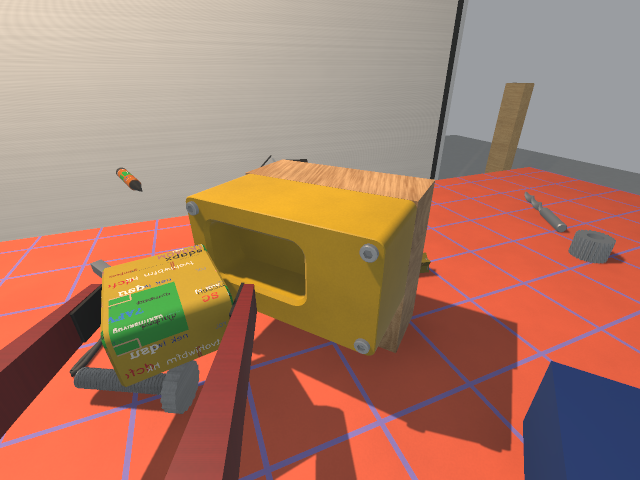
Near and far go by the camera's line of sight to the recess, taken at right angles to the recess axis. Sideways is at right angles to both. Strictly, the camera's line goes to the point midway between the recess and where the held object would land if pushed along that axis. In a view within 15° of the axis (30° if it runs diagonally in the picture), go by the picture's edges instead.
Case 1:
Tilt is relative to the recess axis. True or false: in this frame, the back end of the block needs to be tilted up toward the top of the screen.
False

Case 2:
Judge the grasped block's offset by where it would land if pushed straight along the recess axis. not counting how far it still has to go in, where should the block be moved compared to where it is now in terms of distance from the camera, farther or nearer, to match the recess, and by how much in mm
nearer, 11.9 mm

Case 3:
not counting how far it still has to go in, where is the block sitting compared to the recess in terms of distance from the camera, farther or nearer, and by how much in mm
farther, 11.9 mm

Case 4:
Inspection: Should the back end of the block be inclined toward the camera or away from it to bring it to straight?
The back end should be inclined 24° toward the camera.

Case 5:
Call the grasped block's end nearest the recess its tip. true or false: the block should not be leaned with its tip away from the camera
false

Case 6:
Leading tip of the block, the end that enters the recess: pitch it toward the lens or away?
Away

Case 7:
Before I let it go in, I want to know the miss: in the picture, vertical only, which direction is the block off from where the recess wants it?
Down
